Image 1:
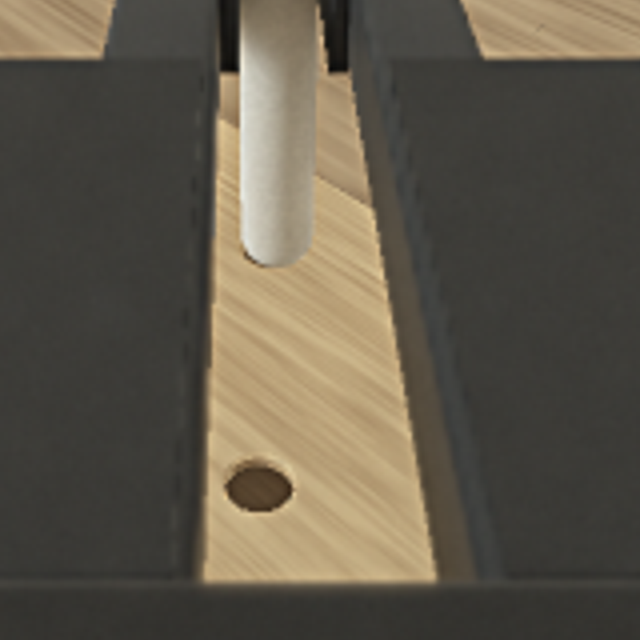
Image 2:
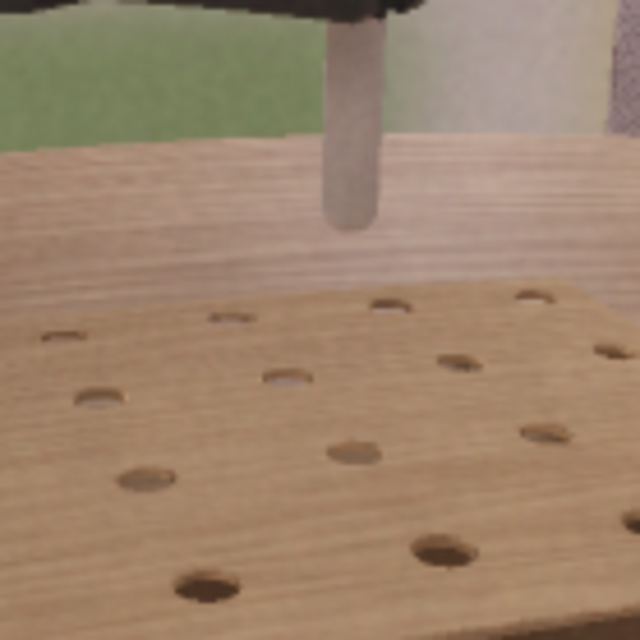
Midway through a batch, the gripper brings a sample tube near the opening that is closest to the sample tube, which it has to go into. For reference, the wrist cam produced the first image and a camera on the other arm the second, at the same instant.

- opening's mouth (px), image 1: [259, 482]
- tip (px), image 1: [277, 259]
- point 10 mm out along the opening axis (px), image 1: [259, 421]
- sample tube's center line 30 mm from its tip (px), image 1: [279, 26]
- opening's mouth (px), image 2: [355, 452]
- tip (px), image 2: [348, 232]
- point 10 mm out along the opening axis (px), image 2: [358, 393]
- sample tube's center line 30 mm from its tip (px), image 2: [356, 29]
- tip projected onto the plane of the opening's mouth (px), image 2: [339, 454]
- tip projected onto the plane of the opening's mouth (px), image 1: [273, 495]
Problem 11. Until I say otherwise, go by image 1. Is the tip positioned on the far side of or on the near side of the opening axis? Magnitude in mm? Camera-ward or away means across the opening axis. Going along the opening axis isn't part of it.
near side, 2 mm
